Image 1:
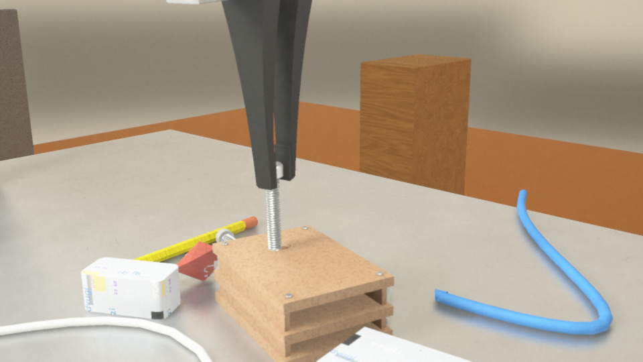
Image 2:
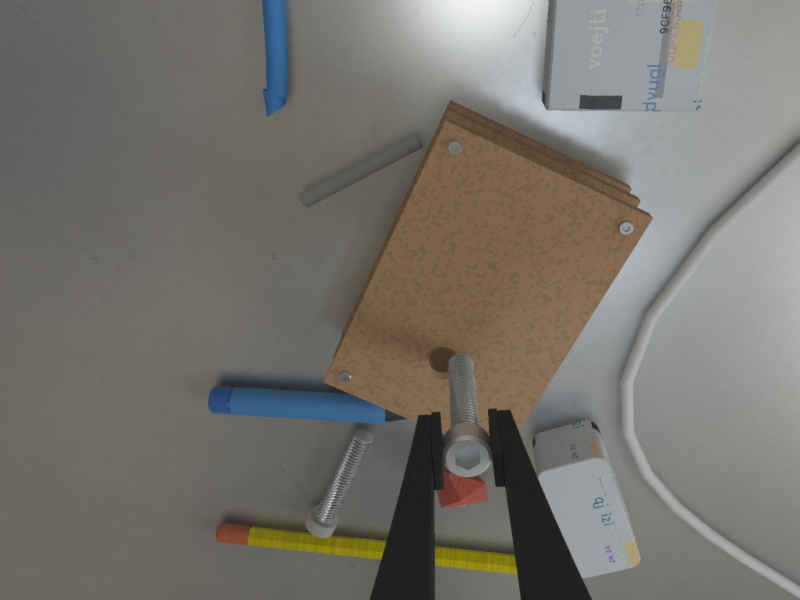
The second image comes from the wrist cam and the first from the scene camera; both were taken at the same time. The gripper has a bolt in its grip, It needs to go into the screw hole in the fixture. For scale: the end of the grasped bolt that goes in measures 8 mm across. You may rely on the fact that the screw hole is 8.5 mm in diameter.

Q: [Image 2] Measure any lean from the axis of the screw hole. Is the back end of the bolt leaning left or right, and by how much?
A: Right, 3°
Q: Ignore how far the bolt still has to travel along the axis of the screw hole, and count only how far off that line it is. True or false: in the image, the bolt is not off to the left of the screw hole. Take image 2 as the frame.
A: True
